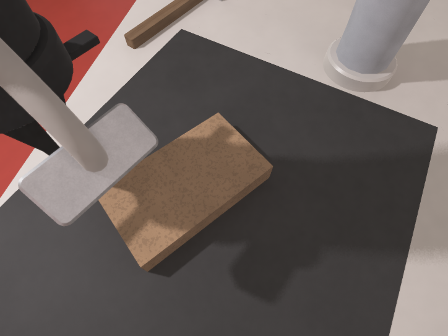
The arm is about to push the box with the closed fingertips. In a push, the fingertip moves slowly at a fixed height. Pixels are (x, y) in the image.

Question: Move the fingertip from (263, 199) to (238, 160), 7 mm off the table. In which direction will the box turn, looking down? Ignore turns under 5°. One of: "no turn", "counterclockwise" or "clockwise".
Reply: counterclockwise
